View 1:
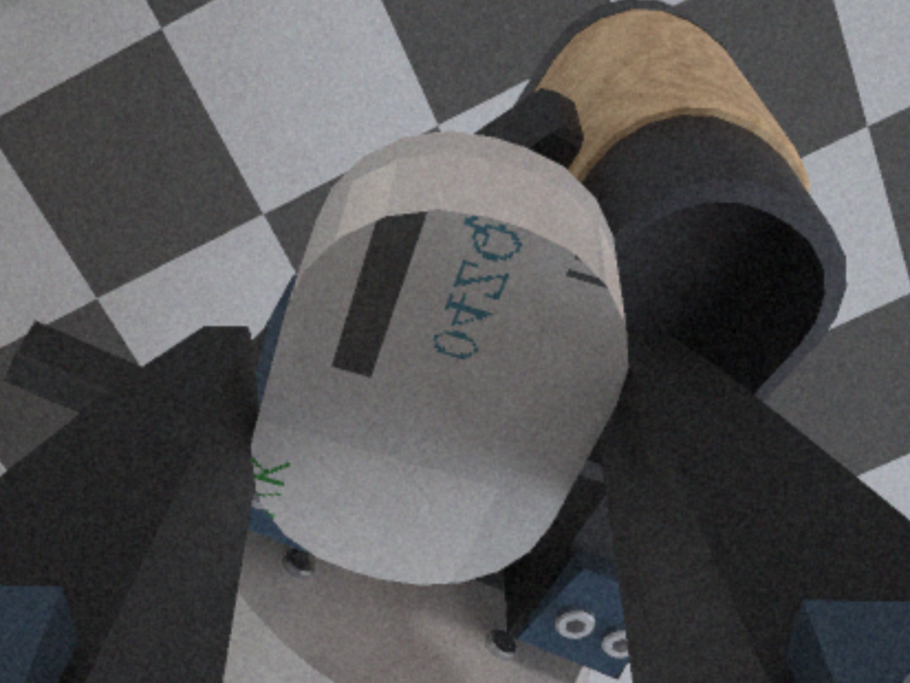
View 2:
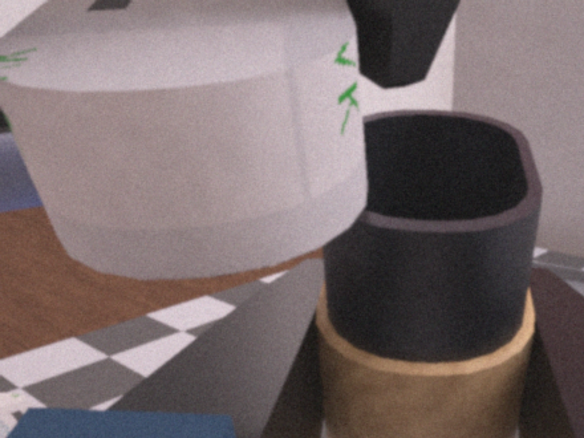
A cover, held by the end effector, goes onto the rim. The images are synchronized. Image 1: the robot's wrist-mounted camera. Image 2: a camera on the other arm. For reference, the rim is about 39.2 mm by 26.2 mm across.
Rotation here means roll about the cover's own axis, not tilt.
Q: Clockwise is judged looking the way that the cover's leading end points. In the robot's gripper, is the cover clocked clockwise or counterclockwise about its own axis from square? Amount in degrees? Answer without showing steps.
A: 17 degrees clockwise
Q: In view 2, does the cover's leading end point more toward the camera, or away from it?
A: away
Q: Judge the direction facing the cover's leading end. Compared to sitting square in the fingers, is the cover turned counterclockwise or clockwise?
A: counterclockwise
